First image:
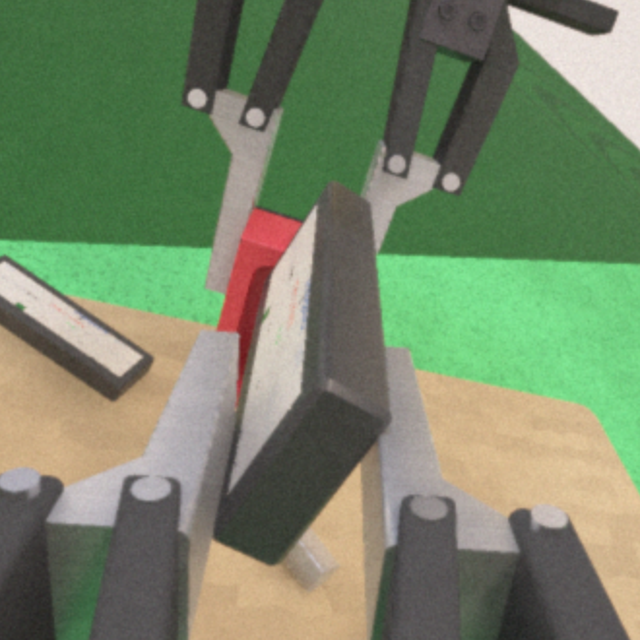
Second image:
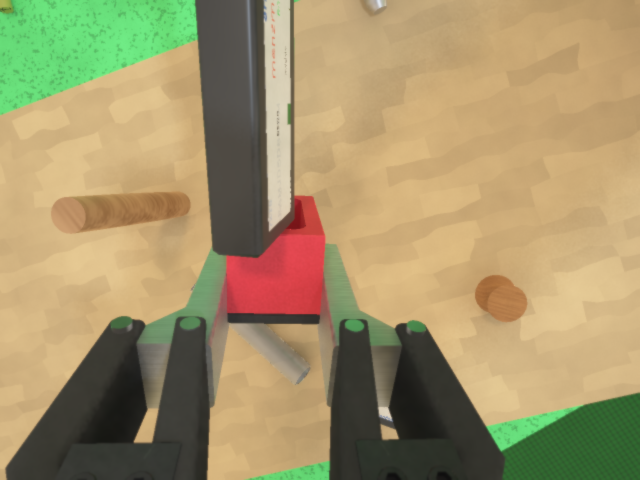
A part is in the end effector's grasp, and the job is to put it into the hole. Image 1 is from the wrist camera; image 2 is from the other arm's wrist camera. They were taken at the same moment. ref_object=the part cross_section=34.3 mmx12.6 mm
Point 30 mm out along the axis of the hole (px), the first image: (253, 391)

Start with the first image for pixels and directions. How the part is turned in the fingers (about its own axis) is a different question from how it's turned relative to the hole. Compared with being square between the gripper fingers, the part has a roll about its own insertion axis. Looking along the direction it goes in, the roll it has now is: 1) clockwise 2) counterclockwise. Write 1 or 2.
1
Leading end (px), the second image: (258, 236)
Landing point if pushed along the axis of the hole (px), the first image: (316, 244)

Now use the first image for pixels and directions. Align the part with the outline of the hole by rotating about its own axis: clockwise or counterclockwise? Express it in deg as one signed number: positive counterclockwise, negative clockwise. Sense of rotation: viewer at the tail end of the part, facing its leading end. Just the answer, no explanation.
+15

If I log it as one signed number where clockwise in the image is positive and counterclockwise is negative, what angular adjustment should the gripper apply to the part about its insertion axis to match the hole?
-15°
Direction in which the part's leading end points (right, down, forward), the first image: [-0.04, -0.47, 0.88]

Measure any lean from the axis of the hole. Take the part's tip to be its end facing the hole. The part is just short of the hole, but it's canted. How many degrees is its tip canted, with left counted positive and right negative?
+3°
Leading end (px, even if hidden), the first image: (316, 245)
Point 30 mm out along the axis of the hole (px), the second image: (280, 117)
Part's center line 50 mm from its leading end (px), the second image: (252, 30)

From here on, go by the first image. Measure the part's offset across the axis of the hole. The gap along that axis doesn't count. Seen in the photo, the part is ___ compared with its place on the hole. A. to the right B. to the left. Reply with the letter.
A
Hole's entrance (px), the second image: (277, 211)
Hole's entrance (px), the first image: (269, 336)
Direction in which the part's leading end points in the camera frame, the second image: [-0.02, 0.94, 0.33]
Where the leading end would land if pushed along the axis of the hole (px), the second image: (258, 238)

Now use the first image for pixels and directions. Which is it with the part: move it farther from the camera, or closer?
Move it farther from the camera, 28.6 mm.

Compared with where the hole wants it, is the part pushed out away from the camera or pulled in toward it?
Pulled in

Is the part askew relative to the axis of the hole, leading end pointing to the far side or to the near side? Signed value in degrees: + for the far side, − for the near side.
-1
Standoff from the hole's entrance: 0.6 mm

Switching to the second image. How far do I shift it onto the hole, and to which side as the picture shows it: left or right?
5.4 mm to the right

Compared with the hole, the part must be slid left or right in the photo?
Right
